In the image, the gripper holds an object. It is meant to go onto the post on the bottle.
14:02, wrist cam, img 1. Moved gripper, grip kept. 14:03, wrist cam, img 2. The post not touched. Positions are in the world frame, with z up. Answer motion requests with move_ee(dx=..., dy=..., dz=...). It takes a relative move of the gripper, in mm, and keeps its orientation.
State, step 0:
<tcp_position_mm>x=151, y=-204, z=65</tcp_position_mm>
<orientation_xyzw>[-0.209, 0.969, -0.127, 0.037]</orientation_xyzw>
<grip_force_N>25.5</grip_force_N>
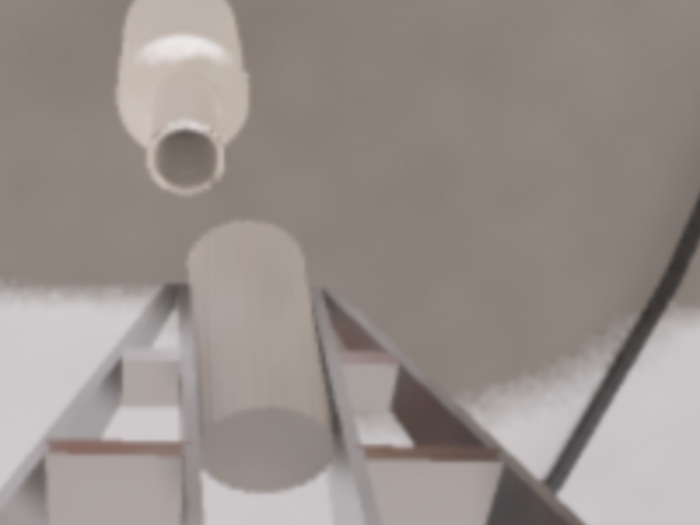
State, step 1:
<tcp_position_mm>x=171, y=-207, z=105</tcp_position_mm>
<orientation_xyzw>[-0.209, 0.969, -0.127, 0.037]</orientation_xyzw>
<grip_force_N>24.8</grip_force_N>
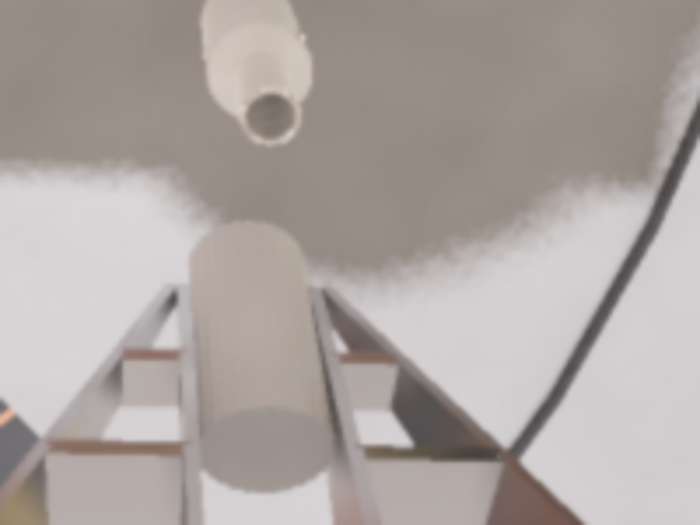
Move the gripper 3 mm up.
move_ee(dx=0, dy=0, dz=3)
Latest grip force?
24.8 N
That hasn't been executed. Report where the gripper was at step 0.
x=151, y=-204, z=65
